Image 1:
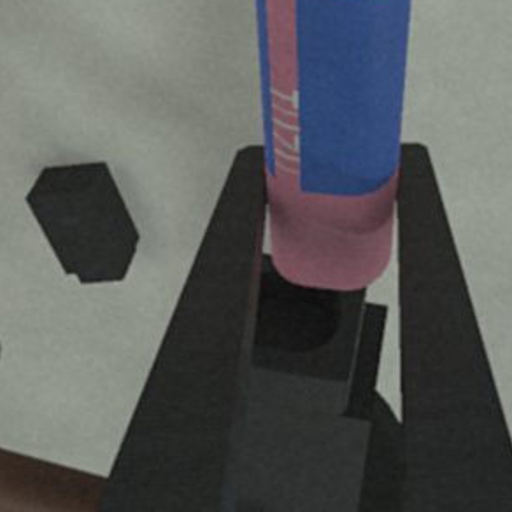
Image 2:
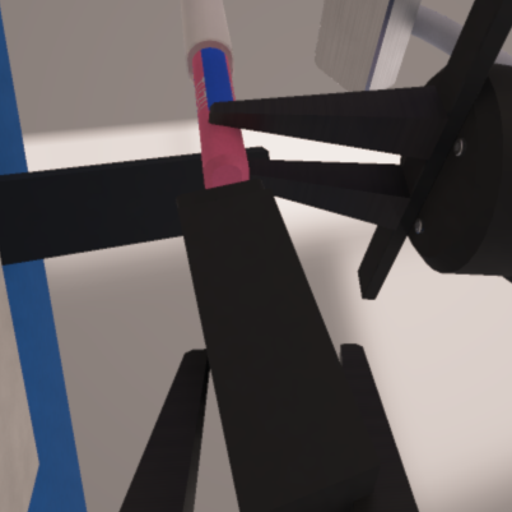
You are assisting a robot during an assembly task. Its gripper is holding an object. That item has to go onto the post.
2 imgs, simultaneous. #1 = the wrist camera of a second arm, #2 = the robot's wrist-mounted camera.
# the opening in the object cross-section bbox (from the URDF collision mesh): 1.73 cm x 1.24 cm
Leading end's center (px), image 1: (287, 309)
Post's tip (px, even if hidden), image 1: (332, 254)
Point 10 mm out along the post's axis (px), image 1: (331, 294)
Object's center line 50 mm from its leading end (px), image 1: (275, 486)
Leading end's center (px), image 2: (224, 222)
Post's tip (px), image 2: (227, 182)
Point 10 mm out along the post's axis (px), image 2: (231, 210)
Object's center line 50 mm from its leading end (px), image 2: (287, 443)
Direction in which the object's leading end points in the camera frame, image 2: [-0.36, -0.63, 0.69]
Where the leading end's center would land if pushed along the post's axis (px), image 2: (216, 162)
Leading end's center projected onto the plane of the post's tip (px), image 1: (283, 232)

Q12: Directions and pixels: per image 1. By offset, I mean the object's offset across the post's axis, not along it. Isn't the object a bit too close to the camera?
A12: No

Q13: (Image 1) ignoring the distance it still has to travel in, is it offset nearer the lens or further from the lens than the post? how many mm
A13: further from the lens, 4 mm

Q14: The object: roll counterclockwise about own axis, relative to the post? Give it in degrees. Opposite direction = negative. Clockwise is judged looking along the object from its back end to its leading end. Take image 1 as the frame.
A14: 2

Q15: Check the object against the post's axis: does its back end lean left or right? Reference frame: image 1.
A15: Left

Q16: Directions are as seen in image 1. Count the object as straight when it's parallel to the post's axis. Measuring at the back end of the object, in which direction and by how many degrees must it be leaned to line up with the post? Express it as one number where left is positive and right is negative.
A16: -4°

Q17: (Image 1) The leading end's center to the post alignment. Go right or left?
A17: Right

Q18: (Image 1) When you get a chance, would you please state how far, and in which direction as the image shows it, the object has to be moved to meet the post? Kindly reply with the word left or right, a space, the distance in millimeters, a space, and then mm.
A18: right 7 mm

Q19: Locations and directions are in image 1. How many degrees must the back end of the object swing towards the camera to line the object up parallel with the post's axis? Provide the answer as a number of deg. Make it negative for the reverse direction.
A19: -5

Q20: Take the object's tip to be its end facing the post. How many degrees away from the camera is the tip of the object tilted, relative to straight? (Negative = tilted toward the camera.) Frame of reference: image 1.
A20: 5°

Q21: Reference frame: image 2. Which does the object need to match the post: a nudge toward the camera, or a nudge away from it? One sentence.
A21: It needs a nudge away from the camera.

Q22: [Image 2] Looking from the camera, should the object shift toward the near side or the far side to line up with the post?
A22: Far side
